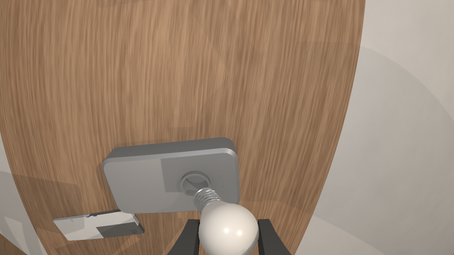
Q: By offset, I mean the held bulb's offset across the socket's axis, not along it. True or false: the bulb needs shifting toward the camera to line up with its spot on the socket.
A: True
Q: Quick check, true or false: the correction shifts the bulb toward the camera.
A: True
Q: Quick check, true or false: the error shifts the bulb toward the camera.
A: False
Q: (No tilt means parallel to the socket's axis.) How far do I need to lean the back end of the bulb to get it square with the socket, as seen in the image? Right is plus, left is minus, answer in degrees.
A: -21°
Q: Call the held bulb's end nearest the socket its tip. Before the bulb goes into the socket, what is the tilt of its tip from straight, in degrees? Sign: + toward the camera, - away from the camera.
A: -5°
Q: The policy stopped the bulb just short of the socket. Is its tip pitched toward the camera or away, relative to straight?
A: Its tip is pitched away from the camera.
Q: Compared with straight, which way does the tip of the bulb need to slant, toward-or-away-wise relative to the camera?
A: Toward the camera
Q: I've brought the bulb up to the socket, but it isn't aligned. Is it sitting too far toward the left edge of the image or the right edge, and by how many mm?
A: The right edge, 5.4 mm
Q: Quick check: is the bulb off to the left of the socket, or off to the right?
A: It's off to the right.
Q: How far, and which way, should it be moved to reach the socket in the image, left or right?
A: 5.4 mm left
